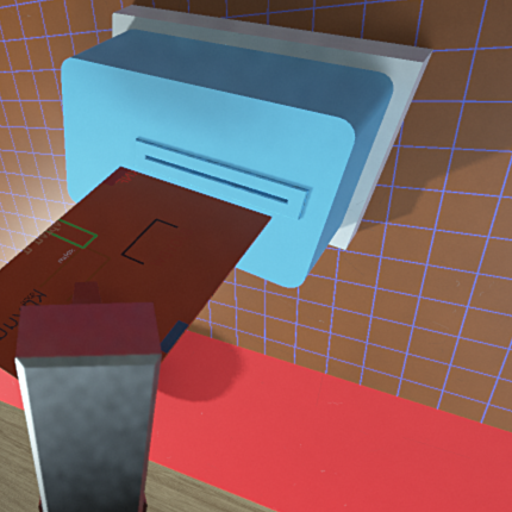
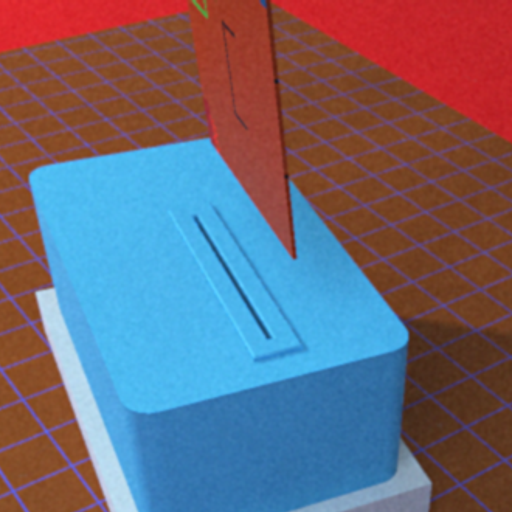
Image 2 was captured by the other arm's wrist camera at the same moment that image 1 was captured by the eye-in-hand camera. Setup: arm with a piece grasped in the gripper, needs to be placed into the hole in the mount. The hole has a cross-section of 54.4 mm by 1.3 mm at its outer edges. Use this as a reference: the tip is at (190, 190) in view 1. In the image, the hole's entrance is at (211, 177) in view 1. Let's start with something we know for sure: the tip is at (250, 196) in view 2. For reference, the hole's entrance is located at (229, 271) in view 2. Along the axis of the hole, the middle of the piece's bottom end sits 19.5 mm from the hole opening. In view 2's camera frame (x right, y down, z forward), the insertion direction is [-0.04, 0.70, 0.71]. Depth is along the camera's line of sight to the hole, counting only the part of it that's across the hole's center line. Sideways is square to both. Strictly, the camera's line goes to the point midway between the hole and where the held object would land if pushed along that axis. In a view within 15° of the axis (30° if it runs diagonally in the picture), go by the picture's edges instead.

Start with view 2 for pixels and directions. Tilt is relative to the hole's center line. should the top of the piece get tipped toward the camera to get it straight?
no

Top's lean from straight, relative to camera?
1.5° toward the camera.

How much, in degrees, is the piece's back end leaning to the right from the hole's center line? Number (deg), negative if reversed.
-4.2

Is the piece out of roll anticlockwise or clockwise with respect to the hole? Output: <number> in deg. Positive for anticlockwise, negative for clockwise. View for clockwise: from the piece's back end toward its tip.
0.0
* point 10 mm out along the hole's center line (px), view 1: (197, 190)
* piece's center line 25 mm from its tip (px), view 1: (149, 232)
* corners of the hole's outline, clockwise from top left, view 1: (147, 156), (284, 199), (283, 202), (147, 159)
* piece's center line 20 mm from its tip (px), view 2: (238, 110)
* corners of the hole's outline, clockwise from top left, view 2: (193, 217), (198, 216), (271, 334), (266, 335)
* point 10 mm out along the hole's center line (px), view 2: (227, 234)
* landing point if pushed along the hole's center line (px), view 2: (254, 270)
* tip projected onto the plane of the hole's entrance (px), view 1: (218, 165)
